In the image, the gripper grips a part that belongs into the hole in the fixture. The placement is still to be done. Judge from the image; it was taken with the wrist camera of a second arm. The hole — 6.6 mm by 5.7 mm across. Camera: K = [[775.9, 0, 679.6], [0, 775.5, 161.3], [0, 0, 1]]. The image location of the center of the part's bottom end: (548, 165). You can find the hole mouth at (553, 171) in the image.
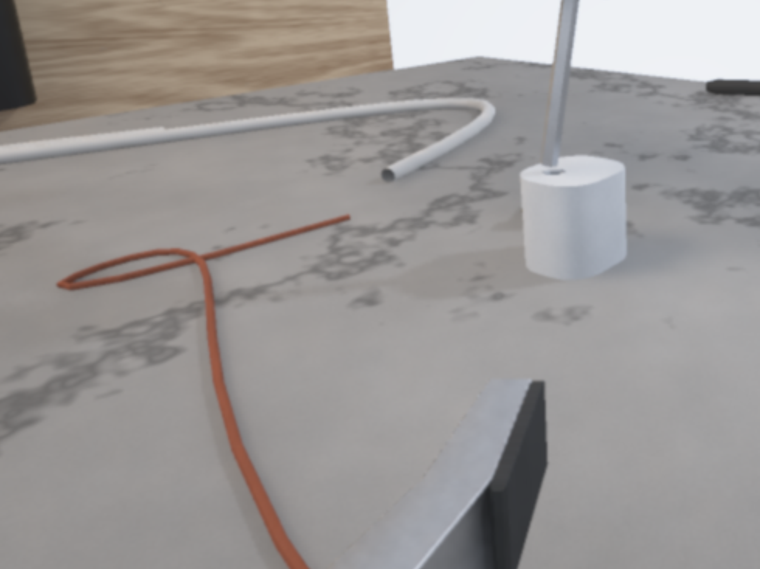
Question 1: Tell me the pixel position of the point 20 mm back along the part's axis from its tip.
(556, 102)

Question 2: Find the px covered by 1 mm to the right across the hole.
3.2

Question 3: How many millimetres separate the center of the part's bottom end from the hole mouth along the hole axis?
2.2 mm

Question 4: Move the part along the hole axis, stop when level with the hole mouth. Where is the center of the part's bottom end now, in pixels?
(548, 172)

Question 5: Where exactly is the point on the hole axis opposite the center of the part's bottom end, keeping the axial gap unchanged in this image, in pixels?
(553, 165)

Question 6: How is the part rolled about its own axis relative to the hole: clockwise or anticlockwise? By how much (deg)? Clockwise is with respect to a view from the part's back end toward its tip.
Unclear from this view: probably between 13 degrees clockwise and 26 degrees anticlockwise. I'd look again from closer, or from another side.

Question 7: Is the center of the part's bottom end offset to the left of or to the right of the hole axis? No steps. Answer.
Left

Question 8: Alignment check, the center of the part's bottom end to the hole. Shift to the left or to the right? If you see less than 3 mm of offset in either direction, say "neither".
neither

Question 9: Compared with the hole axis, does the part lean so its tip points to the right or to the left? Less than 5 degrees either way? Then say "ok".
Left

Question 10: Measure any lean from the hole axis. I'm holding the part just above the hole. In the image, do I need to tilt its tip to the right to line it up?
Yes

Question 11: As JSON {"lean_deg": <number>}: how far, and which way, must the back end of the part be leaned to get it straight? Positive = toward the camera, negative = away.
{"lean_deg": 3}
